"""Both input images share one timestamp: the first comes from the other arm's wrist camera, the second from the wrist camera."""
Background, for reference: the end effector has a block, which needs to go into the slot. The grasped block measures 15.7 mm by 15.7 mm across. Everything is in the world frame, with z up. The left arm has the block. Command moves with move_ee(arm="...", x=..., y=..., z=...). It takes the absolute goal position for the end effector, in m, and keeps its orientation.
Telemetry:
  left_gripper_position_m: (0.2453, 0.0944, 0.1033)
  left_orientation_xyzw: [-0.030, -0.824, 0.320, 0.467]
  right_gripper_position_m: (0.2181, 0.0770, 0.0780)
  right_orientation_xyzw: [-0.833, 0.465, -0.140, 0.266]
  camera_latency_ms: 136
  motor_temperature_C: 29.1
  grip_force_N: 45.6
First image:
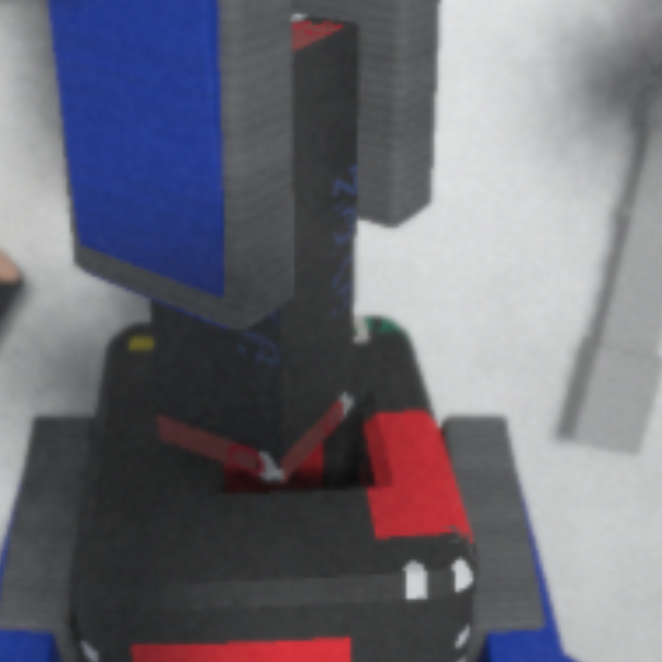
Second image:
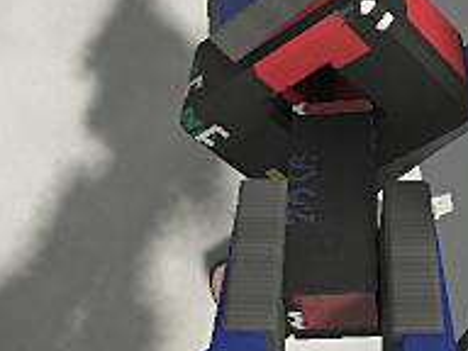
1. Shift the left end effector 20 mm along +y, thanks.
move_ee(arm="left", x=0.2453, y=0.1144, z=0.1033)
